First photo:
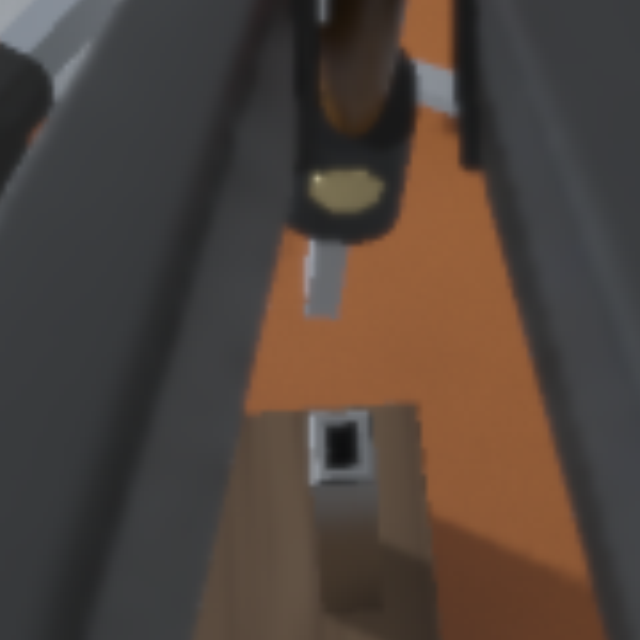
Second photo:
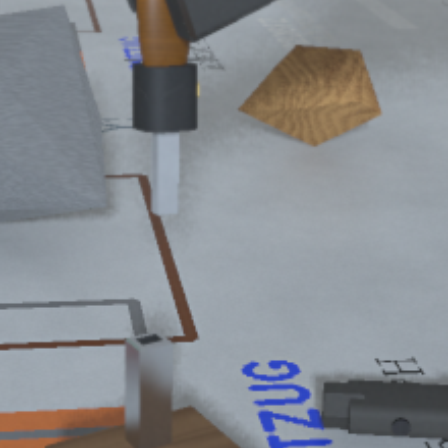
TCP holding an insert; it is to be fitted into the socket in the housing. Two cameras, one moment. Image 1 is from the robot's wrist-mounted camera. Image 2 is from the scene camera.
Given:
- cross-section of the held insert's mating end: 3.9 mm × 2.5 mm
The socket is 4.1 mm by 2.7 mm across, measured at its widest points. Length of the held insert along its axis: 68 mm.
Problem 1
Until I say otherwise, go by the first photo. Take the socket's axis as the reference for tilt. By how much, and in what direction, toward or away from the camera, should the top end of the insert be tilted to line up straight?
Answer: 3° away from the camera
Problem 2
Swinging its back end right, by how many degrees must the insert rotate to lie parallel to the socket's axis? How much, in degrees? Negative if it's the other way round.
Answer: -7
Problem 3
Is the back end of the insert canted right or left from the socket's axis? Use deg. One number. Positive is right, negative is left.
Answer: 7
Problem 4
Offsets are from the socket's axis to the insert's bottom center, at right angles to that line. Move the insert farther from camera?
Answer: Yes
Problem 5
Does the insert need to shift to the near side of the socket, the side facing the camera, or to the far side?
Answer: far
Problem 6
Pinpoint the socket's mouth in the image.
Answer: (342, 445)
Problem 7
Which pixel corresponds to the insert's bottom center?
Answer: (321, 297)
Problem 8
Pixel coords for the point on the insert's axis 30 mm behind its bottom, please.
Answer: (357, 52)
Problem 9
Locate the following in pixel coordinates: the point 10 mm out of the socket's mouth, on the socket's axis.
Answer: (338, 376)
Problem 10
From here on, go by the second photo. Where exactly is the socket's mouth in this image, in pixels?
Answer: (149, 339)
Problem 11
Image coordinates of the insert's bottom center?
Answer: (165, 213)
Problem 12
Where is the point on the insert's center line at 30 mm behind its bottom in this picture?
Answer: (165, 39)
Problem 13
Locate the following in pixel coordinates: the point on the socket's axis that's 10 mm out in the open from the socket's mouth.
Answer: (149, 288)
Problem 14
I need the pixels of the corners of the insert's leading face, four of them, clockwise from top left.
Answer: (151, 212), (172, 210), (178, 213), (158, 215)
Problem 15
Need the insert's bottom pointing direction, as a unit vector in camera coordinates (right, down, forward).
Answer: [0.00, 0.98, 0.20]
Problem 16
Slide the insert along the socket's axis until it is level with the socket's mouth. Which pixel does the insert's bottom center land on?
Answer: (163, 338)
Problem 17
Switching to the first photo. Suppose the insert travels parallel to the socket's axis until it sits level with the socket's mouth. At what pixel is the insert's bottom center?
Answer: (332, 471)
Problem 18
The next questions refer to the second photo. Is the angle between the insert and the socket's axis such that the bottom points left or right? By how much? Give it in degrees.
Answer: right, 1 degree
